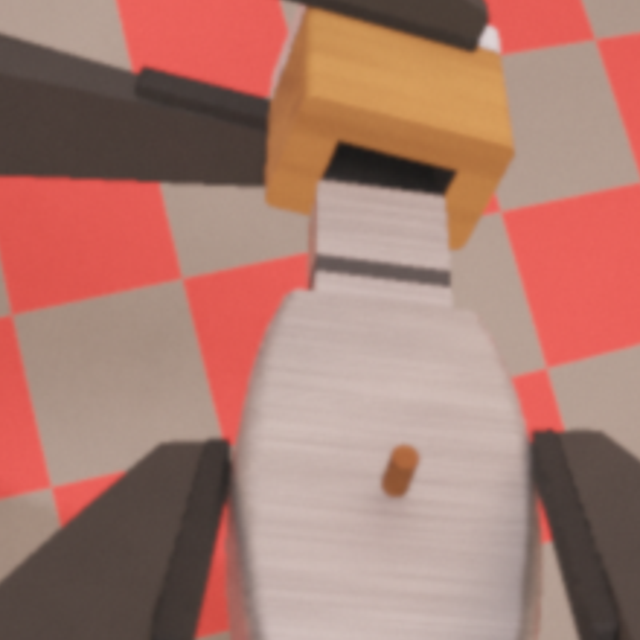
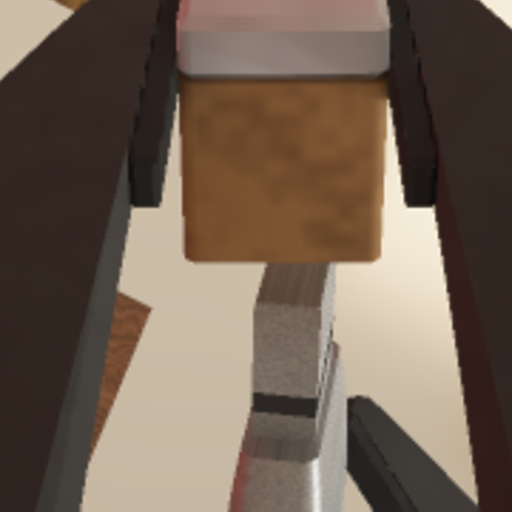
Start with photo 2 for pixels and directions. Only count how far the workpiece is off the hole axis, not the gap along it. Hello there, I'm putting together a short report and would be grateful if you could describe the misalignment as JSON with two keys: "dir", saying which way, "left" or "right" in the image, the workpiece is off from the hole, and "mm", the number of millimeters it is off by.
{"dir": "right", "mm": 1.5}
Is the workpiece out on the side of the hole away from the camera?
No
